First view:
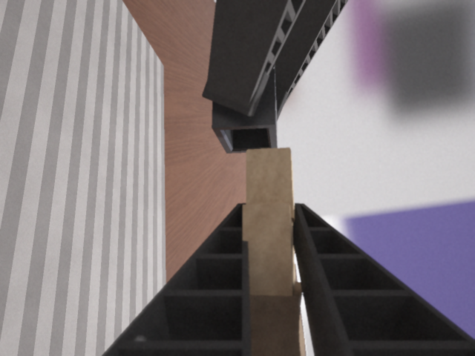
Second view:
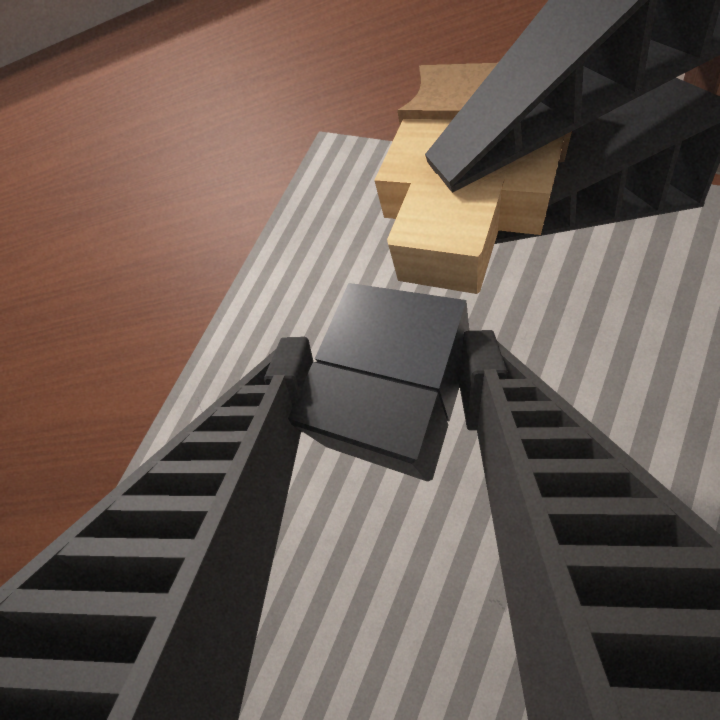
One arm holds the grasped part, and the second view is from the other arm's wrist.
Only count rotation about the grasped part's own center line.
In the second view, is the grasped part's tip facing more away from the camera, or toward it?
toward
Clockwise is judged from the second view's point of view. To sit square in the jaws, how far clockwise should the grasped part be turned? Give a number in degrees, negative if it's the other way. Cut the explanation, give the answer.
-10
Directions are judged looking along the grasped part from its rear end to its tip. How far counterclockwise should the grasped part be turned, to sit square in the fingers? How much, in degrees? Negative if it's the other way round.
-10
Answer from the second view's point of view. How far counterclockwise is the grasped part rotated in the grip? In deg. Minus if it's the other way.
-10
